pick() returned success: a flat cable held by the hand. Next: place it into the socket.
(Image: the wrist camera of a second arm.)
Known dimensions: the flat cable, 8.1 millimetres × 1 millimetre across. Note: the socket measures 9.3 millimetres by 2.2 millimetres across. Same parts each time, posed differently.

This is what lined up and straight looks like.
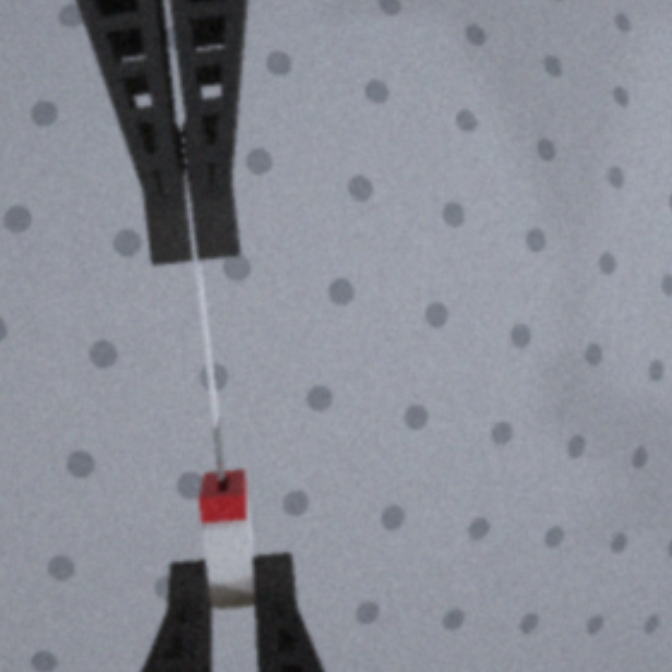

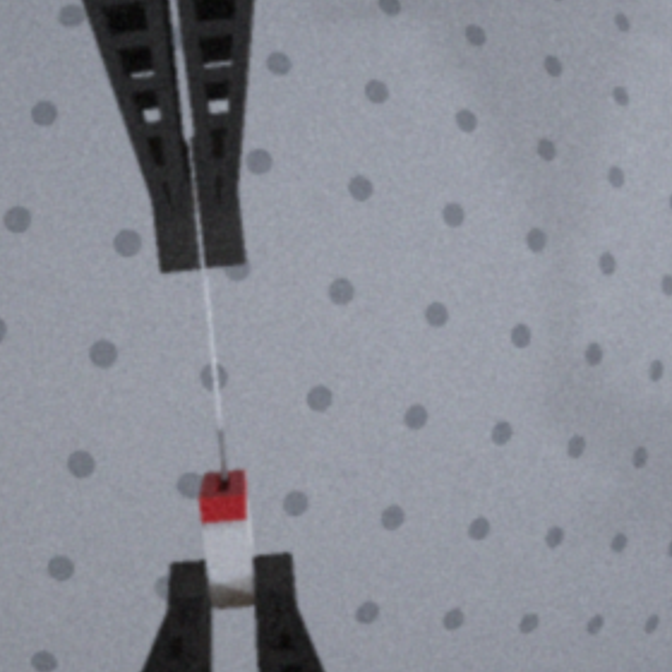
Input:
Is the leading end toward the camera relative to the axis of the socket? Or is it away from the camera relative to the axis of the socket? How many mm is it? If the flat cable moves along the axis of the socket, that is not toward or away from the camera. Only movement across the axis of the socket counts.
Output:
Away, 4.7 mm

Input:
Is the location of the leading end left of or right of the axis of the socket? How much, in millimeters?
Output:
Right, 0.6 mm
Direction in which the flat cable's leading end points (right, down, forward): [0.10, 0.99, 0.07]

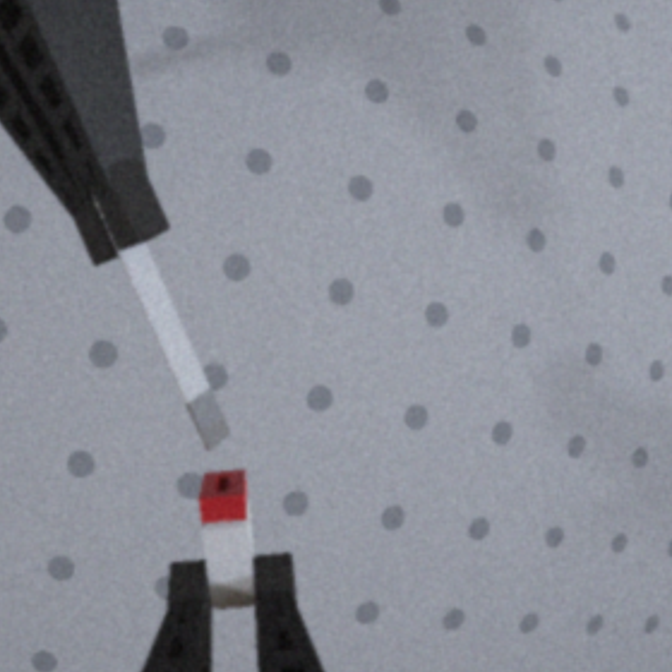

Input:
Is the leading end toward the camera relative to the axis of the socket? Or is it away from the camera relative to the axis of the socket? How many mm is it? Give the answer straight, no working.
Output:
Away, 1.9 mm

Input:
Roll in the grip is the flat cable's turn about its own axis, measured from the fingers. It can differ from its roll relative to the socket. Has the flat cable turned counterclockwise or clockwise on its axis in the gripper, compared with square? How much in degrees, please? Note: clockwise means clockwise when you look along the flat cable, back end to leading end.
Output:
Counterclockwise, 16°

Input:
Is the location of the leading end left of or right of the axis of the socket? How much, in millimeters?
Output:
Right, 0.2 mm
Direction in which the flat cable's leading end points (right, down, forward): [0.41, 0.91, 0.04]

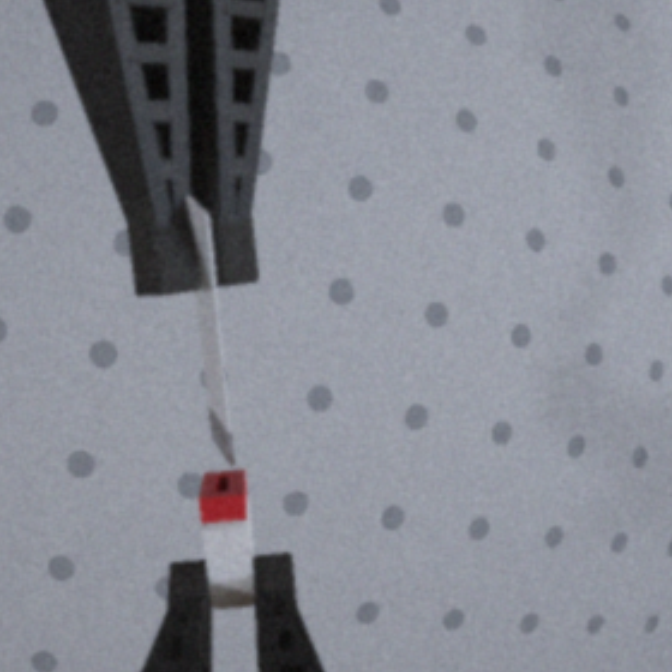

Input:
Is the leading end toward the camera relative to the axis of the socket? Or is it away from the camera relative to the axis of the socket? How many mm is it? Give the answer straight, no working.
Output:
Away, 4.9 mm

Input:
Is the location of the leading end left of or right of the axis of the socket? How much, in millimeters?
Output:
Right, 0.8 mm
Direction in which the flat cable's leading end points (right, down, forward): [0.10, 0.77, 0.63]

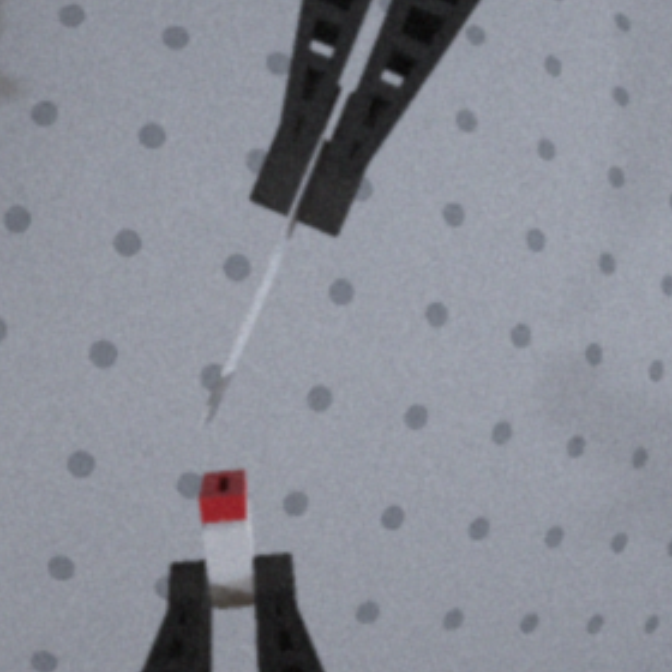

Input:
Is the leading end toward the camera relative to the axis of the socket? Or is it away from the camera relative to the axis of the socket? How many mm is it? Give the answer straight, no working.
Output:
Toward, 0.6 mm

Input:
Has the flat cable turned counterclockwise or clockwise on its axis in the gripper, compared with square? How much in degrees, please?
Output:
Clockwise, 10°

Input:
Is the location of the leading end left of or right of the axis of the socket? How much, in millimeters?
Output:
Left, 1.9 mm
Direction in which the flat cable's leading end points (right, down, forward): [-0.38, 0.91, 0.17]

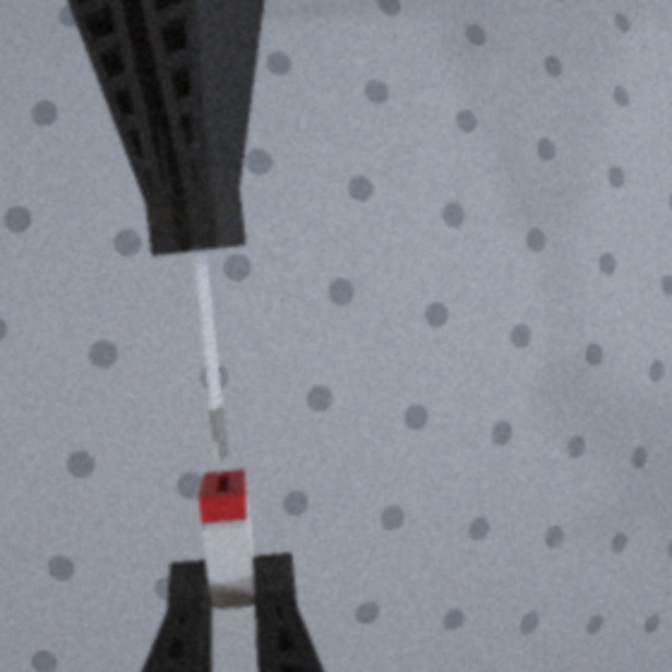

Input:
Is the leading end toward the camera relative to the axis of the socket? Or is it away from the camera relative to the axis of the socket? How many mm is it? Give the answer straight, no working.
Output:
Away, 2.0 mm

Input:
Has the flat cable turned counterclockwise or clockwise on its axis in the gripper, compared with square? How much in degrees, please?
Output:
Counterclockwise, 28°

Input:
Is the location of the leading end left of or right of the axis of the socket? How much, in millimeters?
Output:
Right, 0.3 mm
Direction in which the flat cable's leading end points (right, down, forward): [0.11, 0.99, -0.06]

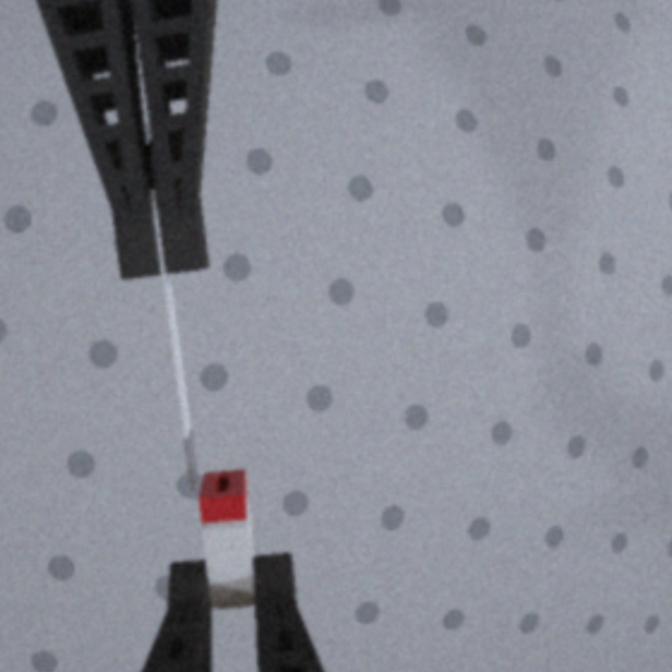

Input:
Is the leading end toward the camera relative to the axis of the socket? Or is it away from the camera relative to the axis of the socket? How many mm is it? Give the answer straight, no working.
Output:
Away, 2.0 mm

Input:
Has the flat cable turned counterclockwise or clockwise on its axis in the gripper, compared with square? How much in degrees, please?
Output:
0°

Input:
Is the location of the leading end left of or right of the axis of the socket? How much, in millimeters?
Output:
Left, 5.5 mm
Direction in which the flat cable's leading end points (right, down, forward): [0.13, 0.99, 0.09]

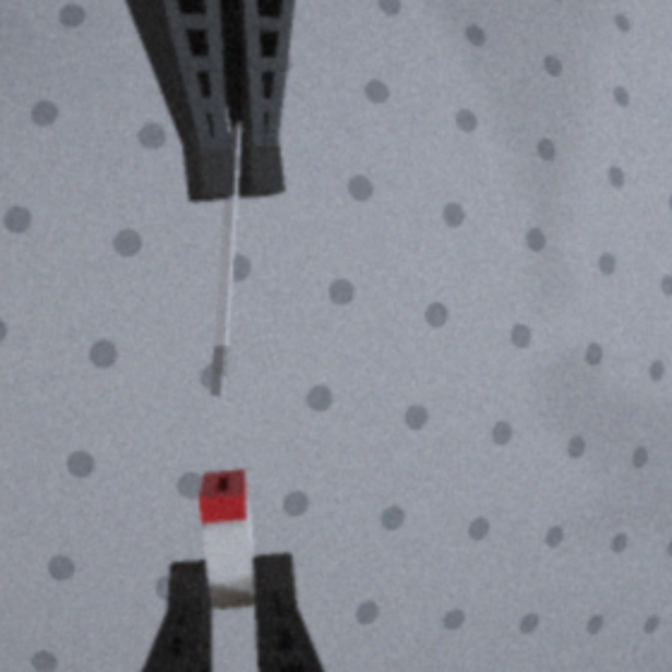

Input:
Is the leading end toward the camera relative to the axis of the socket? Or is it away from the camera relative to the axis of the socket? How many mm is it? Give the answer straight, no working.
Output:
Away, 9.3 mm

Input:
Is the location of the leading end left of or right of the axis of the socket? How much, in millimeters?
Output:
Right, 0.9 mm
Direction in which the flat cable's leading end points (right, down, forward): [-0.07, 0.99, -0.08]
